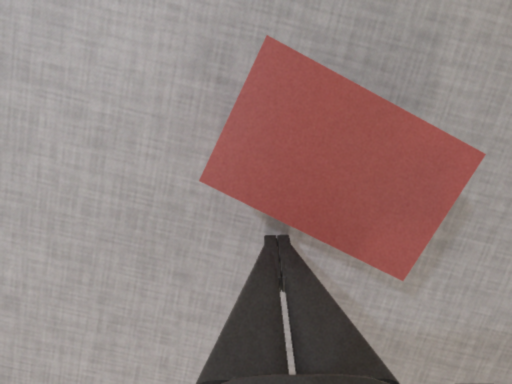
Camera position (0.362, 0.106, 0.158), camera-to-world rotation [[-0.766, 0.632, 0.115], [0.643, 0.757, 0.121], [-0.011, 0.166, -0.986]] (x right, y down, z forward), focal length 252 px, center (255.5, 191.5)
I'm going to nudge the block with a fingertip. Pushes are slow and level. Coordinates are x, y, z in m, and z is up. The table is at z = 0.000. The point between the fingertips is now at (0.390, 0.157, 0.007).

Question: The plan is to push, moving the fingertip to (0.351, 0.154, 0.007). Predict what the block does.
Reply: It slides, and turns counterclockwise by about 20° (seen from above).
